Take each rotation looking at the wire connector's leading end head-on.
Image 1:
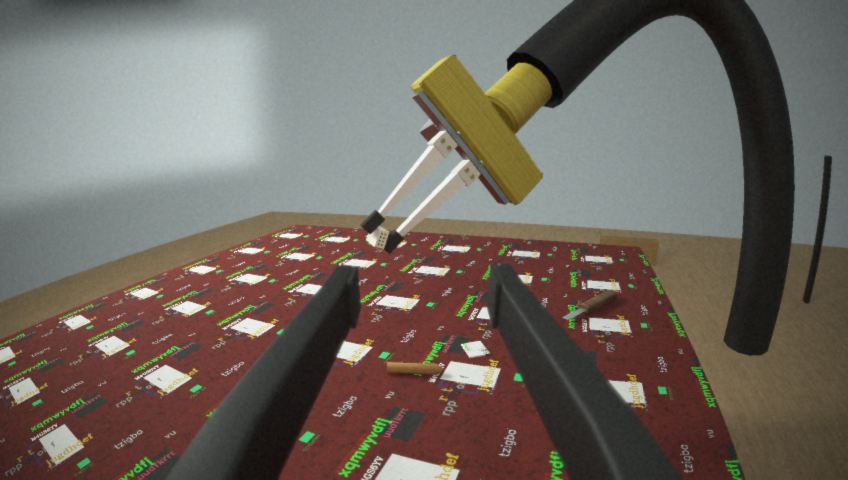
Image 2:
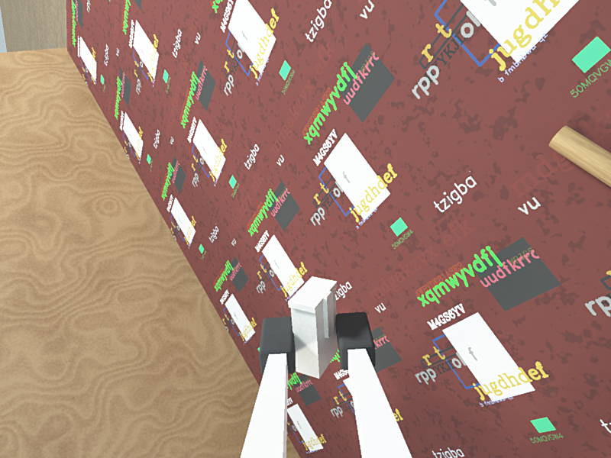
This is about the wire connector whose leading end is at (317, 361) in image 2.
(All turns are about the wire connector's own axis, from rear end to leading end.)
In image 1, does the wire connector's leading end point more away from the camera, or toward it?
toward

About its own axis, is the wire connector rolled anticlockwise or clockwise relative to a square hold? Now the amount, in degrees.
anticlockwise, 28 deg

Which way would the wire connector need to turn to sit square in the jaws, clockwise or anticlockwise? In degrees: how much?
clockwise, 28 deg
